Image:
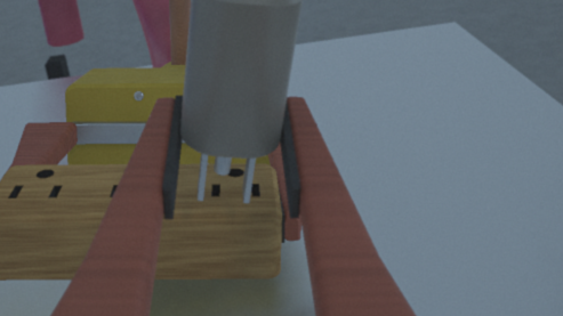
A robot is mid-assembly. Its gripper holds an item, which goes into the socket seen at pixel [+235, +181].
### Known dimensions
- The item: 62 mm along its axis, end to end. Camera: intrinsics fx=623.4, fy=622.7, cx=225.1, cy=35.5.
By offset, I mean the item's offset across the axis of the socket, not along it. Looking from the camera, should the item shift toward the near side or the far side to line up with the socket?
Far side

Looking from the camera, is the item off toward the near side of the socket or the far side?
Near side

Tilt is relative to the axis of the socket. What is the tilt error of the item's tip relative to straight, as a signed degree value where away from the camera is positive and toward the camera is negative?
+6°

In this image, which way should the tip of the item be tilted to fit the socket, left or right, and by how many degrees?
Right, 6 degrees

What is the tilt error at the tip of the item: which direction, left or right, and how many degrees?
Left, 6°

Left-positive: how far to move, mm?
-4 mm

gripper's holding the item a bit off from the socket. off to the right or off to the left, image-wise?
to the left

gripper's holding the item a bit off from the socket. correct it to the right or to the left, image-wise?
to the right
